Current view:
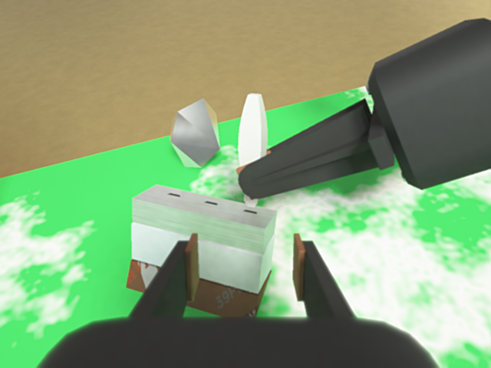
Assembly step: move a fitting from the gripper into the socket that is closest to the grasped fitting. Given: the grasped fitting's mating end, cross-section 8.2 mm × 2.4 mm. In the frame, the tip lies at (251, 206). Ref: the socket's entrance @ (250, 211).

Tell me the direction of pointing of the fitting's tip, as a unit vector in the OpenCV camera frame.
[-0.03, 0.92, 0.39]

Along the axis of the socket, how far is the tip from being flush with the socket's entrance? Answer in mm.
0.9 mm

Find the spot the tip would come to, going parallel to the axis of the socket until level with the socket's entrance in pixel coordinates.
(250, 207)

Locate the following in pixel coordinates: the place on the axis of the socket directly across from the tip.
(250, 210)

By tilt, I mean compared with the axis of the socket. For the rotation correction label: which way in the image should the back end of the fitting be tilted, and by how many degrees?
Right, 4°

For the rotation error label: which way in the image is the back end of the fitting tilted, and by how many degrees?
Left, 4°

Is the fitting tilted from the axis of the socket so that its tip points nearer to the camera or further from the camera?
further

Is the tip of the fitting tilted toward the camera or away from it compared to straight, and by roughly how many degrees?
Away from the camera, 3°

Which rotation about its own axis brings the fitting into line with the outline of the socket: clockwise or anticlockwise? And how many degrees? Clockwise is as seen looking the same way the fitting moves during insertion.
Can't tell exactly from this view: probably between 10 degrees clockwise and 24 degrees anticlockwise. I'd look again from closer, or from another side.

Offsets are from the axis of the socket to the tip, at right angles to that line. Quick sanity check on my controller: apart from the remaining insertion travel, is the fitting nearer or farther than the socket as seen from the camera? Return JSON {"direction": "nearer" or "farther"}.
{"direction": "farther"}

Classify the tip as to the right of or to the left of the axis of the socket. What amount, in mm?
0.0 mm
